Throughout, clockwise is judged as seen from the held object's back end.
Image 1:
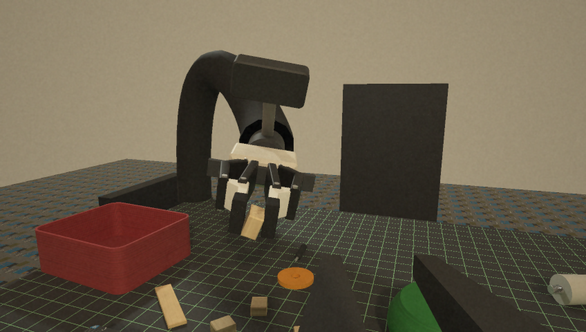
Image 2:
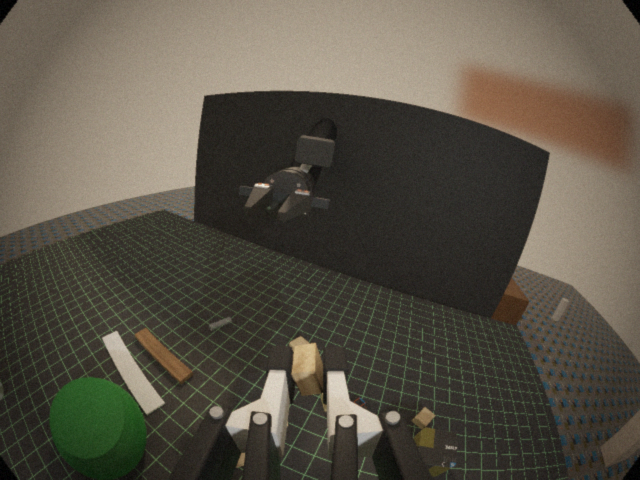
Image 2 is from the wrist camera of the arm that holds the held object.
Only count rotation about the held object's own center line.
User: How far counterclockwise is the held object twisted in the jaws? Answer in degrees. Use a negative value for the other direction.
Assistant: 13
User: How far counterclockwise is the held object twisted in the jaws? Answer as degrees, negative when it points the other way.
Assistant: 13
